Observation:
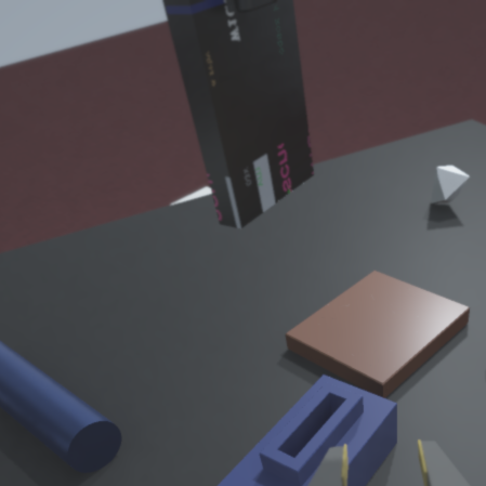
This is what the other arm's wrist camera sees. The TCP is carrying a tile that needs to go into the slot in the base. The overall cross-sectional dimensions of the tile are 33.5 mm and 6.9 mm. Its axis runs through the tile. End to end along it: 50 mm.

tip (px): [269, 198]
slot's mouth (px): [312, 423]
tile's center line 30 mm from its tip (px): [245, 68]
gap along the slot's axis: 89.1 mm
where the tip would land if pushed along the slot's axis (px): [307, 427]
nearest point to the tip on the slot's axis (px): [277, 194]

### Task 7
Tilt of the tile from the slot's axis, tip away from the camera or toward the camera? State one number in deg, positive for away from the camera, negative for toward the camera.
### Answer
-1

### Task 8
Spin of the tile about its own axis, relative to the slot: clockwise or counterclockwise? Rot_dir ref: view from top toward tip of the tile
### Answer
counterclockwise
